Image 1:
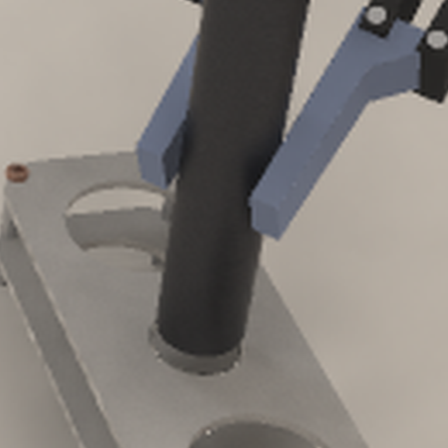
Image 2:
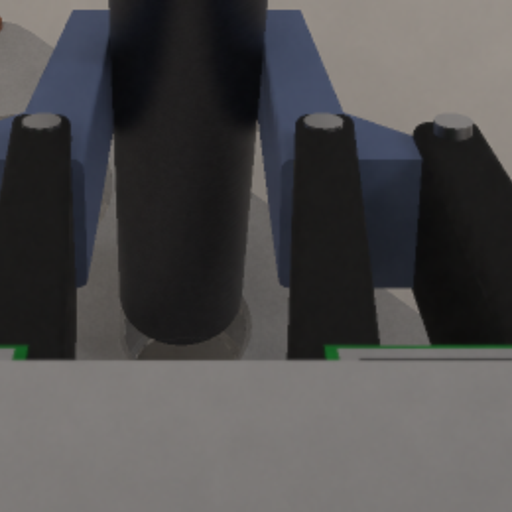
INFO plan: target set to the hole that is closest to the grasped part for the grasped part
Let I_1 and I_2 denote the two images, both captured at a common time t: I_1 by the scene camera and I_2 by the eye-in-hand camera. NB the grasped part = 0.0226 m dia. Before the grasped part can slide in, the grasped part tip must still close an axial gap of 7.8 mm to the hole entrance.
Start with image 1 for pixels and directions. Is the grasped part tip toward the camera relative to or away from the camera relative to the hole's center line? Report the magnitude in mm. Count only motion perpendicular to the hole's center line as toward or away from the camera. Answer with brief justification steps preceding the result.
Image 1: tip at (200, 324), hole at (196, 341)
Image 2: tip at (180, 291), hole at (184, 324)
Let g be the gap along the axis, d the offset away from image 1's camera, and s the offset to the right in image 1
s ≈ -0.1 mm
In image 1 it looks 4.2 mm out along the axis: 0.75 g + 0.66 d = 4.2
In image 2 it looks 5.9 mm out along the axis: 0.48 g - 0.84 d - 0.26 s = 5.9
Solving: g = 7.8 mm, d = -2.5 mm
So: Toward, 2.5 mm
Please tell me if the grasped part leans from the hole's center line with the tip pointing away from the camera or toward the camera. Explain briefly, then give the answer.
If it were straight, the grasped part would be seen about 49° from end-on
It's seen about 46° from end-on
Its upper end leans 49 - 46 = 3° toward the camera, so its tip points away from the camera
So: Away
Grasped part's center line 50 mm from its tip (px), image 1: (226, 173)
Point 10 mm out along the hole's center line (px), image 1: (203, 311)
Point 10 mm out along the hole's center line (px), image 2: (184, 297)
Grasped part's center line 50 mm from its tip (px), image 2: (185, 106)
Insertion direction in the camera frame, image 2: [0.00, 0.67, 0.74]
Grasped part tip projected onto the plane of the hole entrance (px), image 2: (181, 312)
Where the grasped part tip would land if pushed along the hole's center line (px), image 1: (195, 347)
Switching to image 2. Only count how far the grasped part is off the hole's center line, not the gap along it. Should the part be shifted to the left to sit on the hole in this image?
No
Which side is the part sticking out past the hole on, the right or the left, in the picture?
left
